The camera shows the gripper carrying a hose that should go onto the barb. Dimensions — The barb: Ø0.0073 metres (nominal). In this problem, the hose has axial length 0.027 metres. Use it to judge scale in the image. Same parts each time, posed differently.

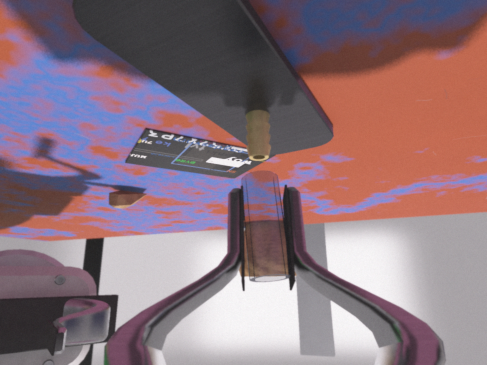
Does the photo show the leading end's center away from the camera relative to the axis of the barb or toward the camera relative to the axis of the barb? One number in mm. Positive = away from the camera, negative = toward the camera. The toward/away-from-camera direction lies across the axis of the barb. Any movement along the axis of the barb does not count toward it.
-3.8
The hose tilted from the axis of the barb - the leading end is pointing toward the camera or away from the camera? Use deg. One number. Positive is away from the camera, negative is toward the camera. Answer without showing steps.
9
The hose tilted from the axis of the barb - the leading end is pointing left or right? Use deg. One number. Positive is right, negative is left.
-4
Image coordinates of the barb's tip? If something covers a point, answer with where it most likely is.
(258, 157)
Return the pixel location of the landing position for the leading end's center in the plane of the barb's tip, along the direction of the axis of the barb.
(258, 152)

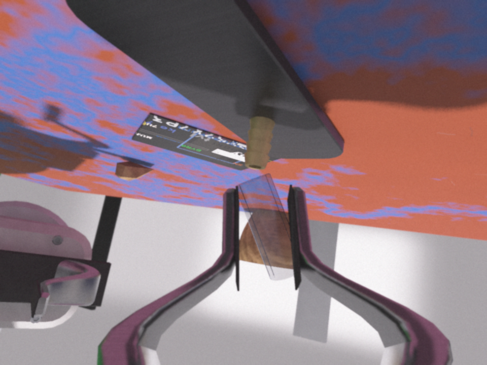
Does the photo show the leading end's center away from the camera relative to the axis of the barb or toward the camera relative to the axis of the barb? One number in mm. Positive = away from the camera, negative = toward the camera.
-2.2
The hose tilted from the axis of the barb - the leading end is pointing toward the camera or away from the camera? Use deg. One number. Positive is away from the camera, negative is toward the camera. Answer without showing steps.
-15
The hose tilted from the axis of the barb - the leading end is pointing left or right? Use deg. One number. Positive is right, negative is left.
-30
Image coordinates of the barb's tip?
(255, 166)
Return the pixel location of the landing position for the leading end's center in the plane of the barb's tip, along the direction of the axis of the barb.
(254, 164)

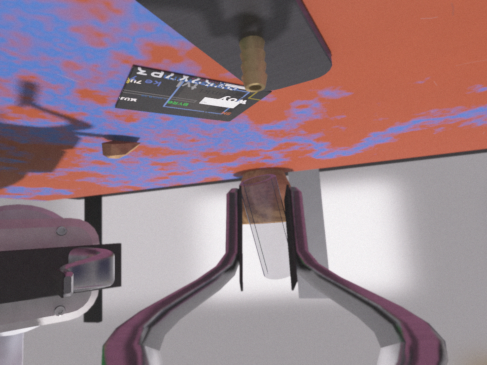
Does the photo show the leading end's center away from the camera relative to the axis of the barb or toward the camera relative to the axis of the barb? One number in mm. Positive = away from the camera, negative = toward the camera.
0.1
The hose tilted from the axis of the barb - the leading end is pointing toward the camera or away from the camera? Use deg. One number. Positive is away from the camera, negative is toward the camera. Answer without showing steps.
-20
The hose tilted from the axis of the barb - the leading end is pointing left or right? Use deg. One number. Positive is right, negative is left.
-10
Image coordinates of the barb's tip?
(255, 87)
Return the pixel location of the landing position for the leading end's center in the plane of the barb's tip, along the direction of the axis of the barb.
(250, 88)

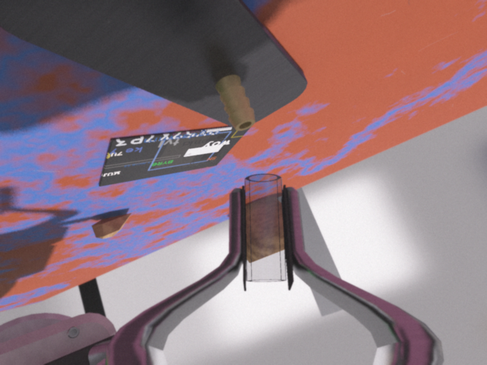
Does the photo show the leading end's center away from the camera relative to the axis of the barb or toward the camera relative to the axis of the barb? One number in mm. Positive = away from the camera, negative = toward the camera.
5.3
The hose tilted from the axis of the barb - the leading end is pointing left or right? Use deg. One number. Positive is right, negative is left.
20
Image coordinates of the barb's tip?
(245, 125)
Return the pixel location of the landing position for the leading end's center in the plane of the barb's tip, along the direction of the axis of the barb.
(244, 133)

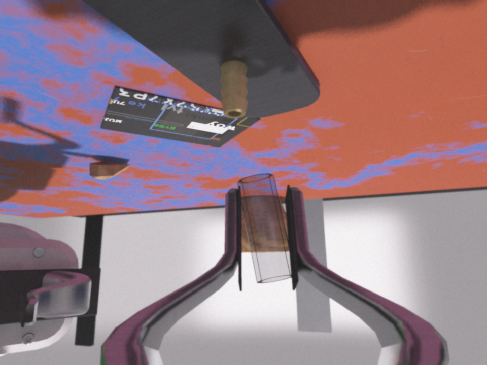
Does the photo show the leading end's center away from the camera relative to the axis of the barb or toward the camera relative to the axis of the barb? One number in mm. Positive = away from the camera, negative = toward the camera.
5.8
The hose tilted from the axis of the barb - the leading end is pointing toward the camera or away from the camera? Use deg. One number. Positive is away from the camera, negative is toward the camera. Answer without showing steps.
-2
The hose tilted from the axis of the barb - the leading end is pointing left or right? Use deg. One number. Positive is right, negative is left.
-10
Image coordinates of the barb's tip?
(234, 113)
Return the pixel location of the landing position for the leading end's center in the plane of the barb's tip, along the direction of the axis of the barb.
(253, 122)

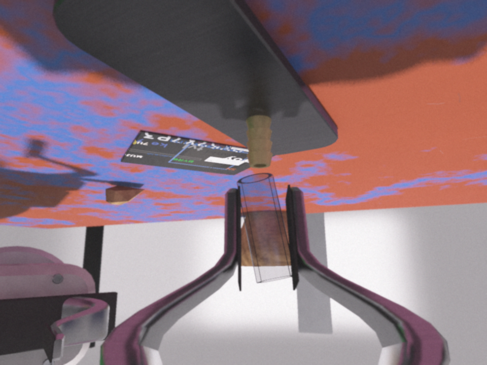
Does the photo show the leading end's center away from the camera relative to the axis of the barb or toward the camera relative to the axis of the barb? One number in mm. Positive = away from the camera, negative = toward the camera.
-0.9
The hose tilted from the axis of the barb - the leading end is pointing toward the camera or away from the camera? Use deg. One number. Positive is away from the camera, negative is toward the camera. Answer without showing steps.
0
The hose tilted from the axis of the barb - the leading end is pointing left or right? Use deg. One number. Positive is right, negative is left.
-10
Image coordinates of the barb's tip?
(260, 165)
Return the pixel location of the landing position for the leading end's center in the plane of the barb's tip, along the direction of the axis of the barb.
(254, 165)

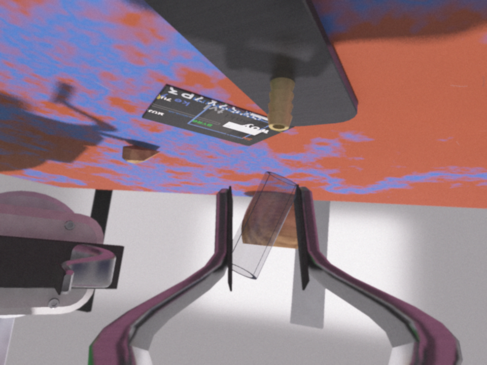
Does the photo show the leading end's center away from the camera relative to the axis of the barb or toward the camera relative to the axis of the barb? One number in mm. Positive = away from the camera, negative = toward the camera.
-2.2
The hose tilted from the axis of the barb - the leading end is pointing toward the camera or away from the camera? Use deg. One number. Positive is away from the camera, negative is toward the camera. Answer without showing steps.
-5
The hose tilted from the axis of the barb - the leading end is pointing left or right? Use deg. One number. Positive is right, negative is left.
20
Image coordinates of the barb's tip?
(278, 126)
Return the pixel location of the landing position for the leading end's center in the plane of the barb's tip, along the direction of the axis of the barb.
(287, 124)

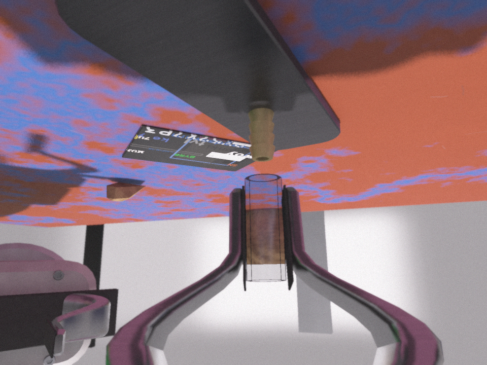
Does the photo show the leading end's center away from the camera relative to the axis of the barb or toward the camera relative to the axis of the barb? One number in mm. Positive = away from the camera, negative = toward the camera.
0.0
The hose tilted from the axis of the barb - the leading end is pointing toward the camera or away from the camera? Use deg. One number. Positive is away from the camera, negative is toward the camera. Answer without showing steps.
0
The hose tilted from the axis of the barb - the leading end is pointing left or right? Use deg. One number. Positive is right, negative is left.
0
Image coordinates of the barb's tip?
(262, 158)
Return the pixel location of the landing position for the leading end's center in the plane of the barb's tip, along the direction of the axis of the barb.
(262, 158)
